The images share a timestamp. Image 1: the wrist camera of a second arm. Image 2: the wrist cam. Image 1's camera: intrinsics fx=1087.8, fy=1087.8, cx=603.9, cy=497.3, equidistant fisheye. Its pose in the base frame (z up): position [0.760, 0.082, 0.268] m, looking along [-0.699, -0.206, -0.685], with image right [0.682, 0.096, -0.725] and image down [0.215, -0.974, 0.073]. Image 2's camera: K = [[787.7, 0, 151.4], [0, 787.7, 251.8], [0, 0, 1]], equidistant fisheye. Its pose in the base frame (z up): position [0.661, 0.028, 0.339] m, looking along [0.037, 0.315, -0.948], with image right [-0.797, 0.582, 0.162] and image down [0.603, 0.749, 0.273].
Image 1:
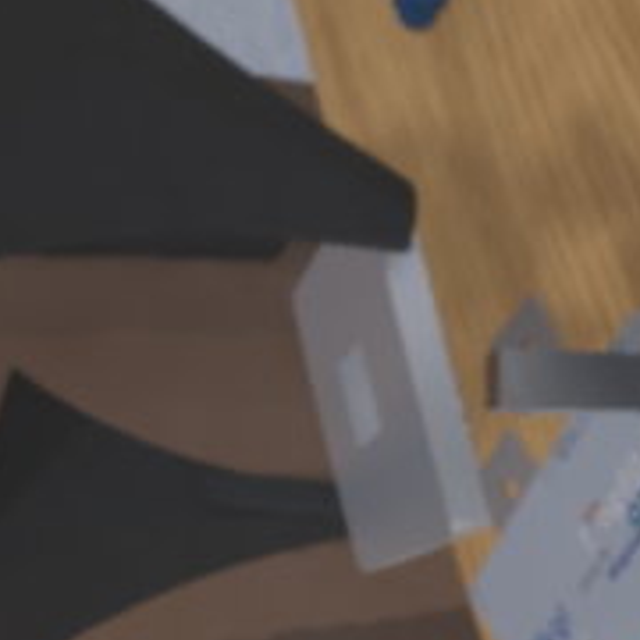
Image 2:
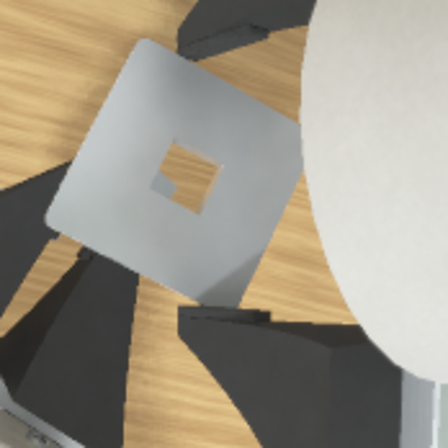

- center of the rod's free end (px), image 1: (492, 380)
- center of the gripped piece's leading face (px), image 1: (394, 389)
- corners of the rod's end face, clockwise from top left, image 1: (485, 355), (499, 347), (499, 407), (485, 412)
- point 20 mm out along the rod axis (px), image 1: (323, 376)
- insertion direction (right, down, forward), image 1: [0.94, 0.00, 0.34]
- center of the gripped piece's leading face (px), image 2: (181, 178)
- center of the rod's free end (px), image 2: (156, 189)
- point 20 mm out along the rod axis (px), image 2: (209, 180)
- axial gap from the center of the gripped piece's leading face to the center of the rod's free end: 11.6 mm
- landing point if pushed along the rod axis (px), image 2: (152, 184)
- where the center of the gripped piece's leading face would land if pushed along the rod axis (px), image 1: (491, 392)
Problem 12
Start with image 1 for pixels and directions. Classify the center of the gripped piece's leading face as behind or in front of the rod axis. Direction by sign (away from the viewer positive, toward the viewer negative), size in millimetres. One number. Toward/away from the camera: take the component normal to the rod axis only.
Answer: +0.2
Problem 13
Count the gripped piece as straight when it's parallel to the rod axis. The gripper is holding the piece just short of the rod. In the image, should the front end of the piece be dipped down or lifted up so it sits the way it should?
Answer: down
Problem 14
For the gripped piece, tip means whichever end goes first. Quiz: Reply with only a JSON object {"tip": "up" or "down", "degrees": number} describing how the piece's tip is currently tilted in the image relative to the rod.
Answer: {"tip": "up", "degrees": 12}
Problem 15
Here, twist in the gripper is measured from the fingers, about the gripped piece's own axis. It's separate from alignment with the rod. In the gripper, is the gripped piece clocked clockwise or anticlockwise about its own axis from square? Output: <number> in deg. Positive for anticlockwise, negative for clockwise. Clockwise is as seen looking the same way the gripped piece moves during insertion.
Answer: -27
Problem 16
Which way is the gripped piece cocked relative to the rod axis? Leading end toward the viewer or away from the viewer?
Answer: away
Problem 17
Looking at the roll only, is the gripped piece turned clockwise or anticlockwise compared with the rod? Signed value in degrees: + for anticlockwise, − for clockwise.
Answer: +8
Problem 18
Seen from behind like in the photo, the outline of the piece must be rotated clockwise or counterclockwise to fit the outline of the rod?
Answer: clockwise
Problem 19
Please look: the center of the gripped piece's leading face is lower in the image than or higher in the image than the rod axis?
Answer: lower
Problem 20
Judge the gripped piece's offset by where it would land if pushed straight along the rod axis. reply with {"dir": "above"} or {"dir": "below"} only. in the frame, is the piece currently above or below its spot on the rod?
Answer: {"dir": "below"}
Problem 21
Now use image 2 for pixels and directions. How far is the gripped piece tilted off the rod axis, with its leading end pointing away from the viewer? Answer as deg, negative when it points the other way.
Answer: +15
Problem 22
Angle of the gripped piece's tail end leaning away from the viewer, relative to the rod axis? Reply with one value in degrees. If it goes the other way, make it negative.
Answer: -15
